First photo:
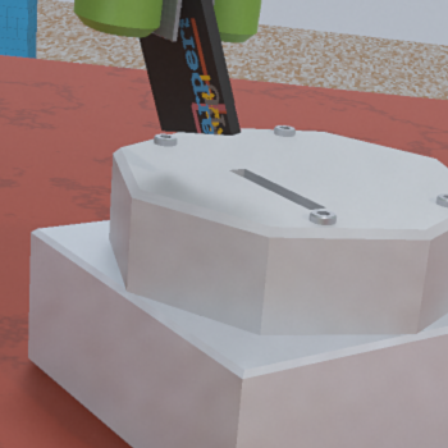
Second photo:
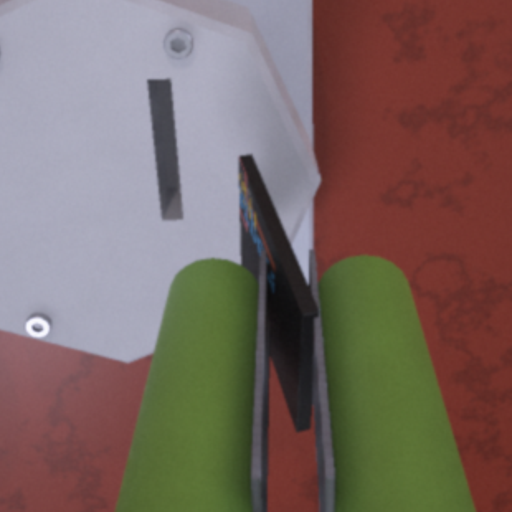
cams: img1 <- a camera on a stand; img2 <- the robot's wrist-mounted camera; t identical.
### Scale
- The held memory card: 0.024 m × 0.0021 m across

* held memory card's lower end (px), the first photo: x=200, y=132
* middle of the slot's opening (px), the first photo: x=275, y=188
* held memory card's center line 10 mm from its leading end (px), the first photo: x=187, y=77
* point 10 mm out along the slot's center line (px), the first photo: x=281, y=135
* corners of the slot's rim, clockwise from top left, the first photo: x=228, y=170, x=244, y=168, x=326, y=208, x=310, y=210
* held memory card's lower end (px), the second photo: x=245, y=214
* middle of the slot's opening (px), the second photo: x=166, y=152
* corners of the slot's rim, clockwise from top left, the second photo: x=147, y=79, x=170, y=78, x=183, y=219, x=161, y=220
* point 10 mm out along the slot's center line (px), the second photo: x=161, y=179
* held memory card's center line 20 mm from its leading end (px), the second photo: x=280, y=307
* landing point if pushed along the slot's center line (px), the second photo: x=244, y=187
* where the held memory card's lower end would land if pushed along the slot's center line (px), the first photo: x=196, y=183
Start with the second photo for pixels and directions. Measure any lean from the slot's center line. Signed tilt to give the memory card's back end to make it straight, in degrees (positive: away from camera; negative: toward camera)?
-11.3°
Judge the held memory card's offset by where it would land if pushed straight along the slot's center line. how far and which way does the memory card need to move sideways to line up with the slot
14 mm left
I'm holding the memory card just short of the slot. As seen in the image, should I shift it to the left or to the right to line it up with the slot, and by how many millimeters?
To the left, 14 mm
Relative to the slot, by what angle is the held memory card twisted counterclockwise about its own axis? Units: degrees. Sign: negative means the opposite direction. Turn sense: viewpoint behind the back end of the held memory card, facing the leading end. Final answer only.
0.0
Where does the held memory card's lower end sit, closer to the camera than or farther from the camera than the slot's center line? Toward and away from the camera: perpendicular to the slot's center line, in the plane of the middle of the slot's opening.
farther
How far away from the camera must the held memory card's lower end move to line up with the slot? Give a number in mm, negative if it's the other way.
-6
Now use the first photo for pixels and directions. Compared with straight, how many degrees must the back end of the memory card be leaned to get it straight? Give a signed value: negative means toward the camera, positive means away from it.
-3.2°
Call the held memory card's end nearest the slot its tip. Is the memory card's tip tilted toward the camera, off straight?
Yes.
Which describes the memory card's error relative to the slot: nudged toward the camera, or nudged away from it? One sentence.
It's nudged toward the camera.
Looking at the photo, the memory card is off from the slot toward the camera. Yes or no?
Yes
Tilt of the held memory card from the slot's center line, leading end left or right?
right
